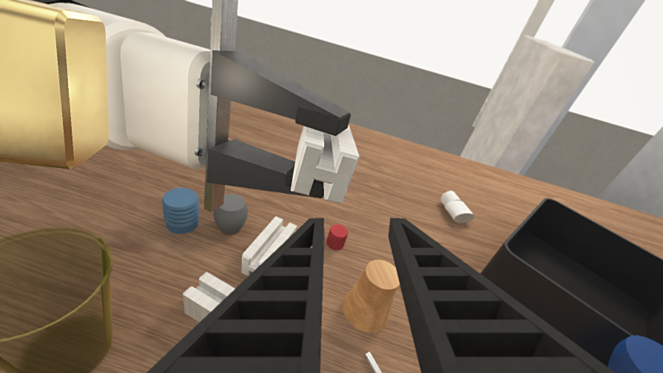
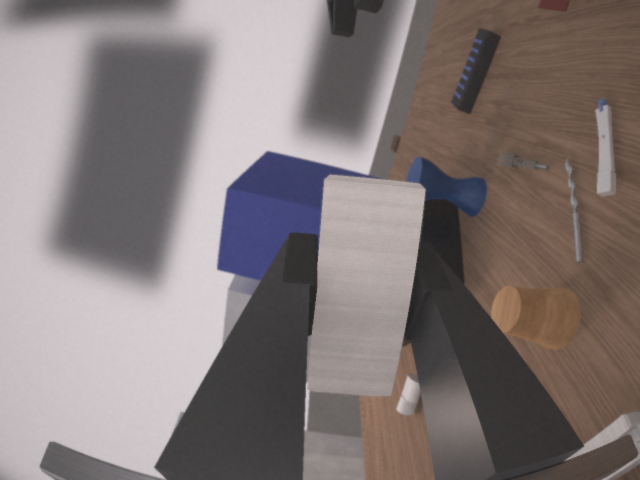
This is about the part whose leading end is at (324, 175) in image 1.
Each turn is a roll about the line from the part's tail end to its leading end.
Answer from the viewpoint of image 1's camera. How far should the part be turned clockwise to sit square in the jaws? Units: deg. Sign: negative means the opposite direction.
-5

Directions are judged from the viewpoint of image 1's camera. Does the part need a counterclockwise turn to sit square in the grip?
yes

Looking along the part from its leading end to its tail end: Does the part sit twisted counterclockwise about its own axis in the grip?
no

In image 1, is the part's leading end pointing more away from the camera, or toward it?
toward

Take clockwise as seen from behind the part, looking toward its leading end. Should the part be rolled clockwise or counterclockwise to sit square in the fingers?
clockwise
